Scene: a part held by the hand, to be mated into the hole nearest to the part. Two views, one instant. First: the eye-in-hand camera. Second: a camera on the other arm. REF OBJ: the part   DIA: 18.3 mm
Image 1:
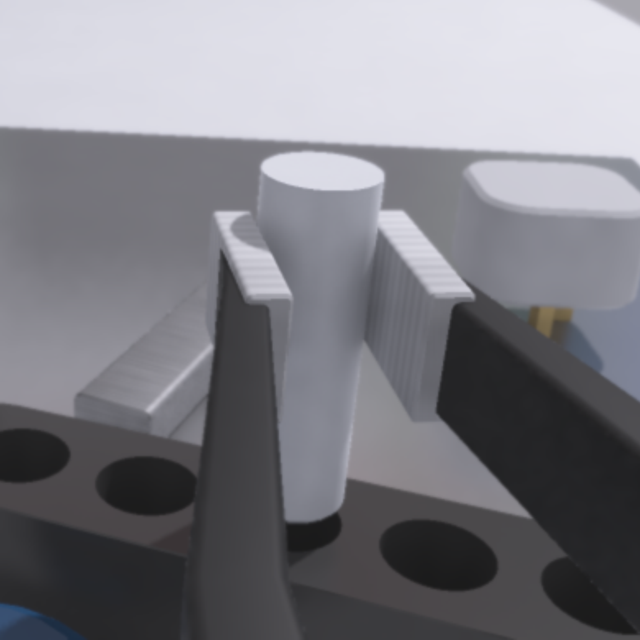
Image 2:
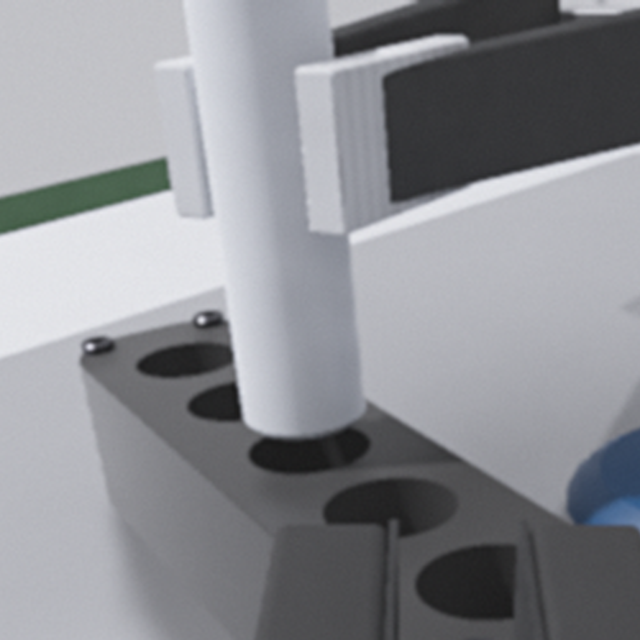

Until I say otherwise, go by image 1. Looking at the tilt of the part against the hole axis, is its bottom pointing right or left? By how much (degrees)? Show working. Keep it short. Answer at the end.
Bottom at (288, 493)
50 mm back along its center line: (316, 221)
If it were straight, that would be at (314, 219)
The difference has a component of 2.6 px right
At about 6.61 px/mm, that's 2.6 / 6.61 = 0.4 mm
Its upper end leans asin(0.4 / 50) = 0° that way
Final answer: 0°

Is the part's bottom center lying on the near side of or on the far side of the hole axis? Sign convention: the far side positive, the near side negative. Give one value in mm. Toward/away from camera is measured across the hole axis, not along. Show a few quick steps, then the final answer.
Image 1: bottom at (288, 493), hole at (286, 517)
Image 2: bottom at (306, 417), hole at (309, 448)
Let g be the gap along the axis, d the offset away from image 1's camera, and s the offset to the right in image 1
s ≈ 0.1 mm
In image 1 it looks 4.0 mm out along the axis: 0.82 g + 0.57 d = 4.0
In image 2 it looks 4.7 mm out along the axis: 0.92 g - 0.22 d + 0.33 s = 4.7
Solving: g = 5.0 mm, d = -0.2 mm
Final answer: -0.2
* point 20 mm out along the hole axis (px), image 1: (295, 416)
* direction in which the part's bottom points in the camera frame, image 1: [-0.02, 0.92, 0.38]
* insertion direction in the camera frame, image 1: [-0.01, 0.93, 0.37]
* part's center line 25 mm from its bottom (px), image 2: (286, 251)
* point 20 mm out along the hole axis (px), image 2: (293, 321)
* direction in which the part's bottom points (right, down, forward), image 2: [0.07, 0.86, 0.51]
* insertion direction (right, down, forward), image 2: [0.07, 0.85, 0.52]
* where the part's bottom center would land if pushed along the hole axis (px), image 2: (309, 447)
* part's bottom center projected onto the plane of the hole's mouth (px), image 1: (286, 518)

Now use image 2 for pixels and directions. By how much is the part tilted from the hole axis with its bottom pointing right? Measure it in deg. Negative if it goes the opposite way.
0
